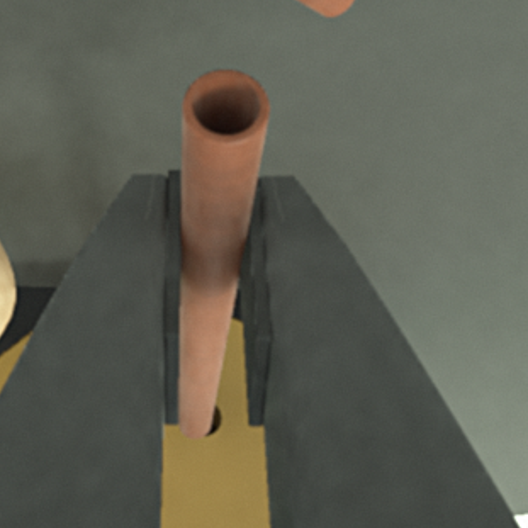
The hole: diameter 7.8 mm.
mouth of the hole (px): (204, 418)
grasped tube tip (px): (194, 422)
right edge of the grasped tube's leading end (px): (210, 422)
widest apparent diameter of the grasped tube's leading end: 32 px
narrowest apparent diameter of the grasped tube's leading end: 32 px
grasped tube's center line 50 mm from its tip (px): (200, 368)
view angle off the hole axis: 11 degrees
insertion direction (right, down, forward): [0.01, 0.39, 0.92]
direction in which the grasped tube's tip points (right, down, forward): [0.01, 0.39, 0.92]
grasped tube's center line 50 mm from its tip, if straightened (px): (200, 368)
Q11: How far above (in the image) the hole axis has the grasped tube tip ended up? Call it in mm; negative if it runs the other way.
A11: -1.6
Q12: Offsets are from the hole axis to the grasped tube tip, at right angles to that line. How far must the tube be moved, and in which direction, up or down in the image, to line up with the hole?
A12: 1.6 mm up
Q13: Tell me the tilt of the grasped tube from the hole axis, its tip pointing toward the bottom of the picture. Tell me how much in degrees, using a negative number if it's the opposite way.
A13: 0
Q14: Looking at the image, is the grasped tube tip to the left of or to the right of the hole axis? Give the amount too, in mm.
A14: left, 2.2 mm
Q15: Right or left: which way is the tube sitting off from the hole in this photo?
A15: left
